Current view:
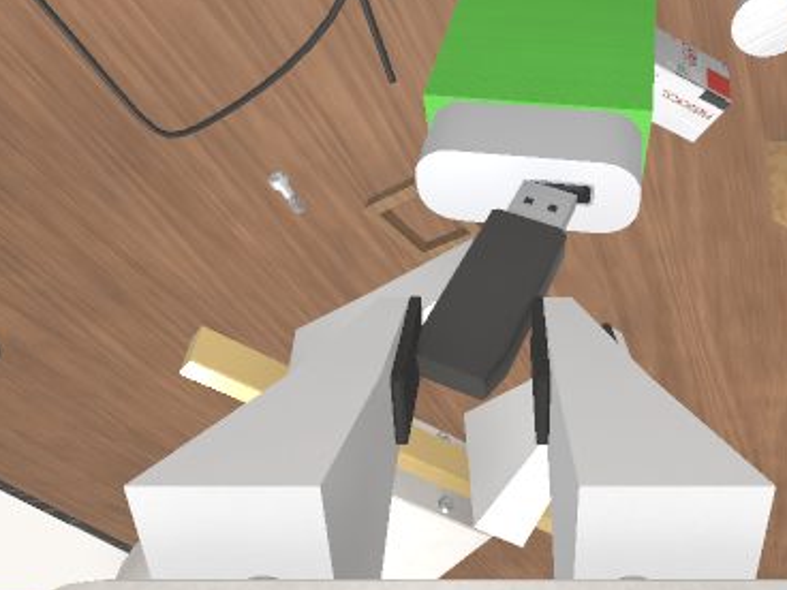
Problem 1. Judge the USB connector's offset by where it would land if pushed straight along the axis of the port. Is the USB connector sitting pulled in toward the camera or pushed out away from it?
Pulled in toward the camera, 2.1 mm.

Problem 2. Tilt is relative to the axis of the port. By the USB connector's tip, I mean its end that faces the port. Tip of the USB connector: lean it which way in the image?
Left

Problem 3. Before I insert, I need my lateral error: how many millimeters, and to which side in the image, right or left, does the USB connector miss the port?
2.3 mm, left

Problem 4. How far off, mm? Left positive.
2.3 mm

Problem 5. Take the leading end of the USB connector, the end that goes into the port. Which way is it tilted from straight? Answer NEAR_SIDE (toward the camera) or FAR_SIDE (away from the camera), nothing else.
NEAR_SIDE
